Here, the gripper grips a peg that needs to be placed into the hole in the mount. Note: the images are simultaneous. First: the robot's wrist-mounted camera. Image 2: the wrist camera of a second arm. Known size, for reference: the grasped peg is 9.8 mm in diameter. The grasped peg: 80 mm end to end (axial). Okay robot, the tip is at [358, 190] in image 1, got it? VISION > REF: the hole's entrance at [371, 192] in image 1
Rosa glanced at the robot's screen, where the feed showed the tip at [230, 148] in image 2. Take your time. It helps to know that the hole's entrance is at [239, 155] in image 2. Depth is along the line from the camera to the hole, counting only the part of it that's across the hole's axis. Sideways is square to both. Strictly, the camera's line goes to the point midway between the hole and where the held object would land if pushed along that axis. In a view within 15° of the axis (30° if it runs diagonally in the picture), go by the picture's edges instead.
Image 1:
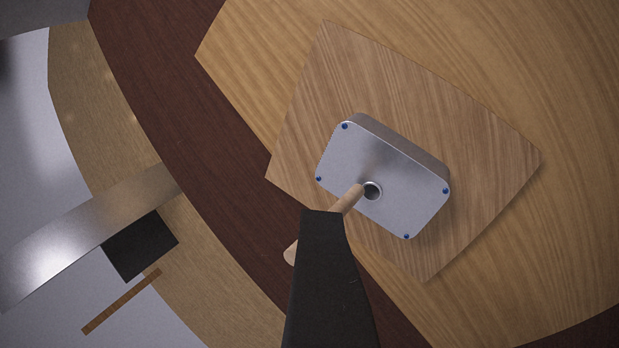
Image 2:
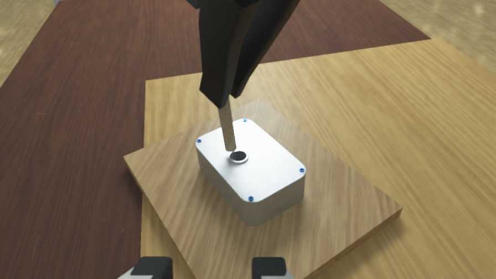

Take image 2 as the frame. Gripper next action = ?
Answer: Swing the peg's tail end 2.8 deg right and 4.0 deg toward the camera, pivoting on its tip. Shift the peg 6.0 mm right and 6.5 mm toward the camera. Then push it straight in.
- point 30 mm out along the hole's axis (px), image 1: [357, 214]
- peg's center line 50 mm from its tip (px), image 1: [323, 227]
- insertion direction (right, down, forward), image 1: [0.46, -0.40, 0.79]
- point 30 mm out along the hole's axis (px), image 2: [236, 126]
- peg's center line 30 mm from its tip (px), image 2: [225, 117]
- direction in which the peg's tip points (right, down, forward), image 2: [0.10, 0.80, 0.59]
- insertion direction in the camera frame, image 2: [0.05, 0.76, 0.65]
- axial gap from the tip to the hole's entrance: 3.3 mm
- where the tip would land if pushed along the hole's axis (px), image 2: [231, 151]
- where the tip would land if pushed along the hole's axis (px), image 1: [359, 188]
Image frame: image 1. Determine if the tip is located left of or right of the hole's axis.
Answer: left
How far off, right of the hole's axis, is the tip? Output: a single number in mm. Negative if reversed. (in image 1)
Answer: -8.6
